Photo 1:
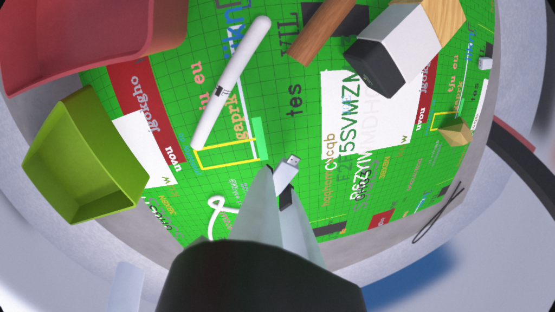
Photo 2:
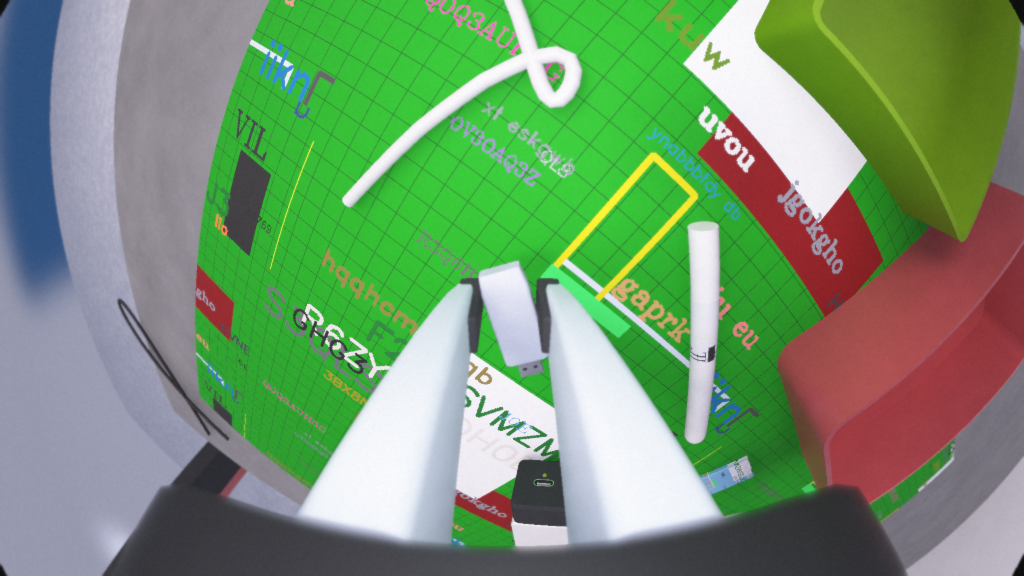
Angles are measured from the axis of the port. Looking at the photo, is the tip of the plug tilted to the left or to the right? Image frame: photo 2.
To the right.
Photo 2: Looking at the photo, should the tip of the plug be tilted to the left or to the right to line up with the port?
To the left.
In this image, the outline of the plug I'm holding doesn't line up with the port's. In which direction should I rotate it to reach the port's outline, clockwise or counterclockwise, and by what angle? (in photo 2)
Clockwise, 10°.
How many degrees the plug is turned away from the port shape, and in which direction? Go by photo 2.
10° counterclockwise
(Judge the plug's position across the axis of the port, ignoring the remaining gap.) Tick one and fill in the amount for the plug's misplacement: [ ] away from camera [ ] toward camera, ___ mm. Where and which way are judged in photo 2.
Toward camera, 3.7 mm
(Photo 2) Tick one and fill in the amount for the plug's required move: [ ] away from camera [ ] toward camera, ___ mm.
Away from camera, 3.7 mm
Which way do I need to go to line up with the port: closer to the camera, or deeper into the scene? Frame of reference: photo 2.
Deeper into the scene.
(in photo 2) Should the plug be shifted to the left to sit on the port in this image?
No
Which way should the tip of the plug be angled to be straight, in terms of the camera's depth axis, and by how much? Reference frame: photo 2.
Away from the camera, 2°
